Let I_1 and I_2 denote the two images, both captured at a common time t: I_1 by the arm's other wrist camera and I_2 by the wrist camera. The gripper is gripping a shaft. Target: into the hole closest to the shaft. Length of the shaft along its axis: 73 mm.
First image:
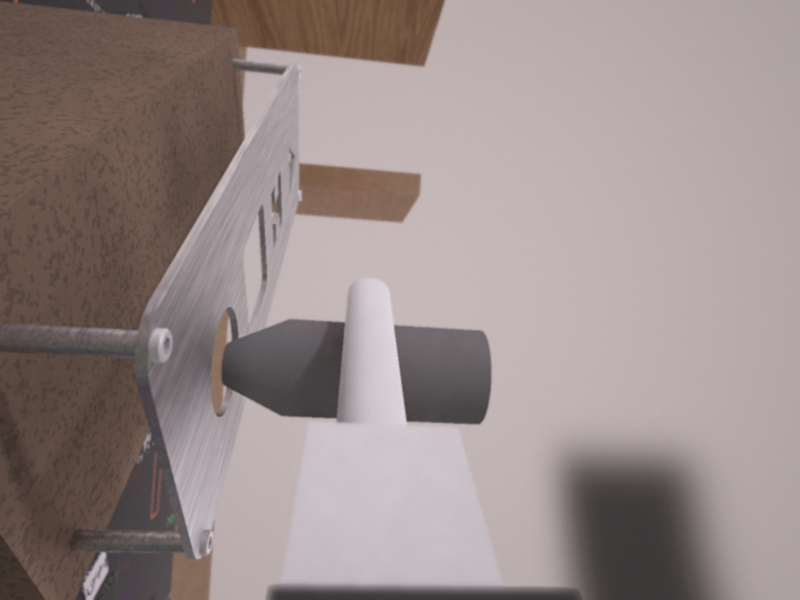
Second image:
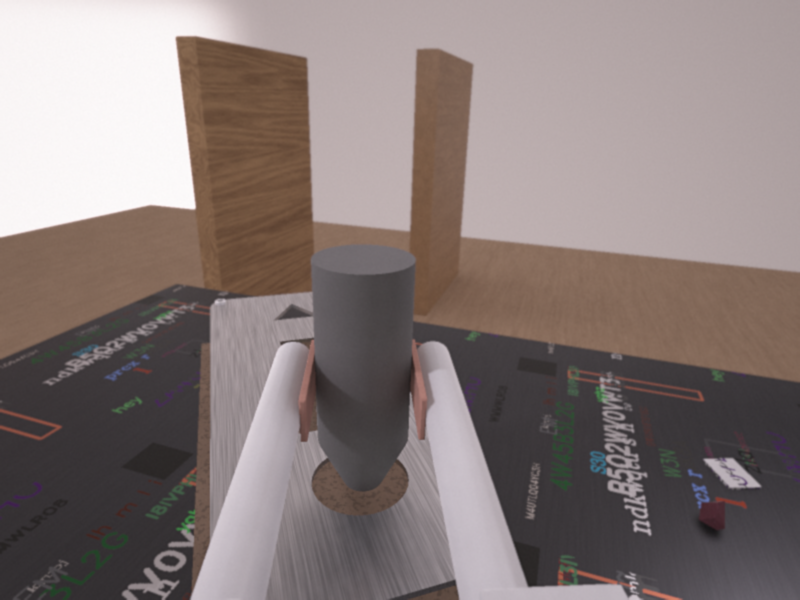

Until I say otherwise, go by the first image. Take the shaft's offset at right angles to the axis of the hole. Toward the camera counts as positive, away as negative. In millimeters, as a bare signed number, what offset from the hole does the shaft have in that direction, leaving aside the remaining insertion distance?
-1

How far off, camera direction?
1 mm too far from the camera.

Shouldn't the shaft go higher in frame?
Yes

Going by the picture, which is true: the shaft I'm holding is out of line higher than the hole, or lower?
lower
